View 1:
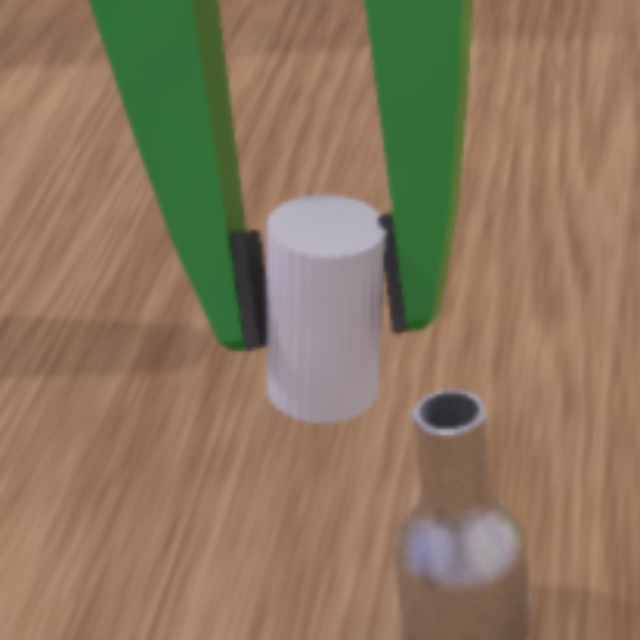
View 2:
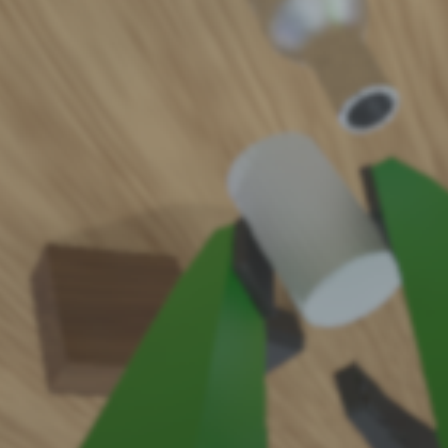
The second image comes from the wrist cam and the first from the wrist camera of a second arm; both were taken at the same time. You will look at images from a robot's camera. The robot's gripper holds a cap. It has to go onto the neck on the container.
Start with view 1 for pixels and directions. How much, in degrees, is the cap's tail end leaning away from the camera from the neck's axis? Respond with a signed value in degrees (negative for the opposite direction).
-1
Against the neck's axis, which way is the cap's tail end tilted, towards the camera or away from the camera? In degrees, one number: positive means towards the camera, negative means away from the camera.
1
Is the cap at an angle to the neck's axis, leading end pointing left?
Yes
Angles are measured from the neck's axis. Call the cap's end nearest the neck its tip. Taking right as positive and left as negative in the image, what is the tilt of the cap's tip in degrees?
-8°
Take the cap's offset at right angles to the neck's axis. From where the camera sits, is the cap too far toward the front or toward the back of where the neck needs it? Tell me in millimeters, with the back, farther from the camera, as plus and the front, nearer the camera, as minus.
+4.3 mm
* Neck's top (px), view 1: (449, 410)
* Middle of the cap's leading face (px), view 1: (322, 388)
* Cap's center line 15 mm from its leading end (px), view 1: (324, 300)
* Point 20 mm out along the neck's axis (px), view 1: (439, 290)
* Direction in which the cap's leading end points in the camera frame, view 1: [-0.08, 0.77, 0.63]
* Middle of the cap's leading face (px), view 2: (273, 169)
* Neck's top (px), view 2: (370, 110)
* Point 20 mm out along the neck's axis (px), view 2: (422, 200)
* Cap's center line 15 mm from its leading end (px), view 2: (316, 234)
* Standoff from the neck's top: 3.0 mm
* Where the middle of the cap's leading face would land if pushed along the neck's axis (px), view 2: (267, 155)
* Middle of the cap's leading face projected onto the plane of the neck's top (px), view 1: (325, 406)
